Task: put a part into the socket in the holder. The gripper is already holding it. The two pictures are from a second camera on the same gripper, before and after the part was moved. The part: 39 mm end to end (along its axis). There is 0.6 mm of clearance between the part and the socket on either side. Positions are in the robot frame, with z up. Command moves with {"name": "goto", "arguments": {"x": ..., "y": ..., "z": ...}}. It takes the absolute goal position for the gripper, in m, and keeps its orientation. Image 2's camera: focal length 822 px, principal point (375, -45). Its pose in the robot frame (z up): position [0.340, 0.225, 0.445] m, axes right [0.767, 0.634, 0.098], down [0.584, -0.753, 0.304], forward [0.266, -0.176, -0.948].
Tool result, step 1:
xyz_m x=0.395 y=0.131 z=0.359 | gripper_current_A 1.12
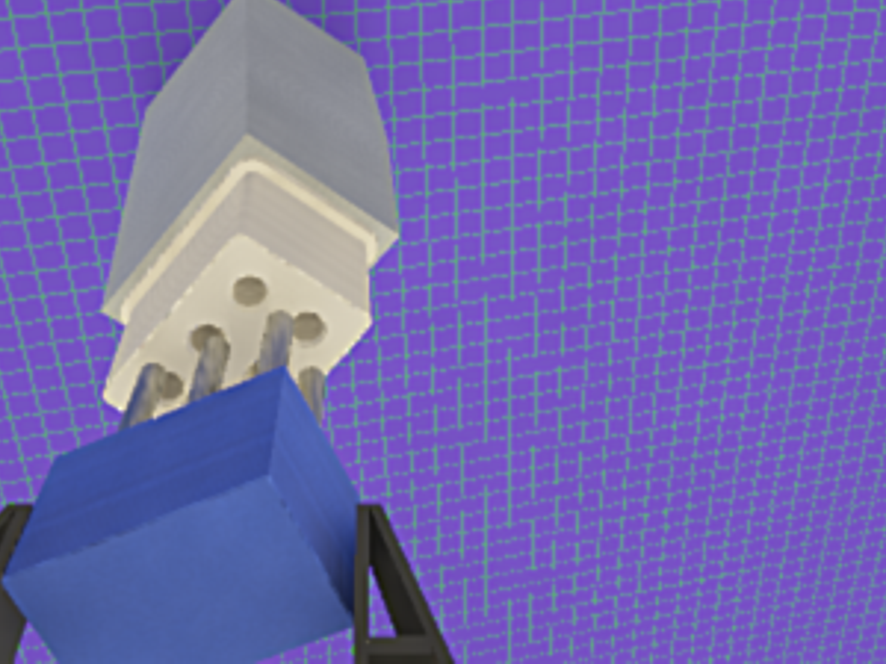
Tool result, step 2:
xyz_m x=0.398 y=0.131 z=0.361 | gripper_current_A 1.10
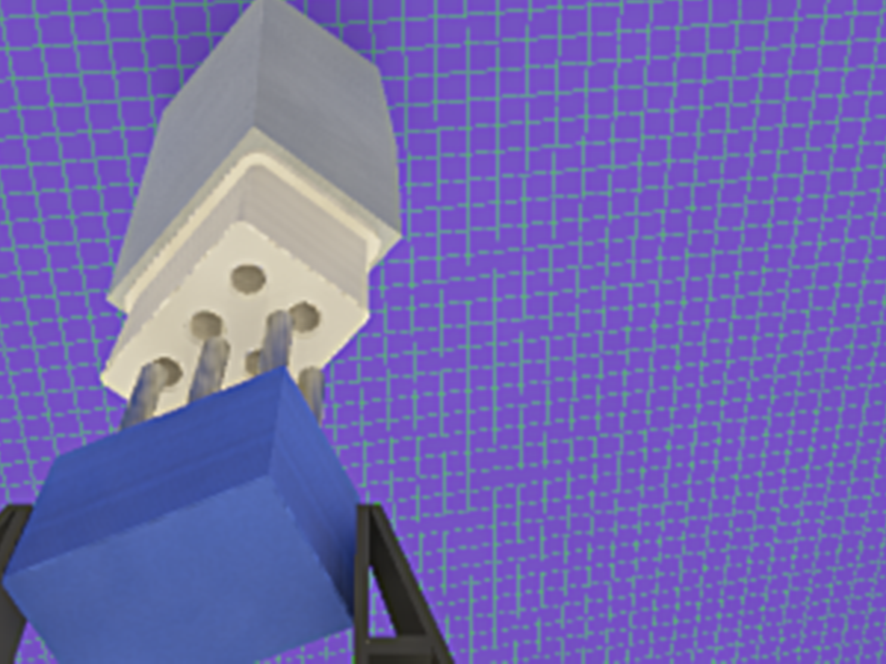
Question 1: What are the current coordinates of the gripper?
x=0.398 y=0.131 z=0.361
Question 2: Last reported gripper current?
1.10 A
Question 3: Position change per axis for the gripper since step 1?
x=0.003 y=0.000 z=0.002
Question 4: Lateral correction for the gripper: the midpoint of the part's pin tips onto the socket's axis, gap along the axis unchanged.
{"name": "goto", "arguments": {"x": 0.396, "y": 0.132, "z": 0.361}}
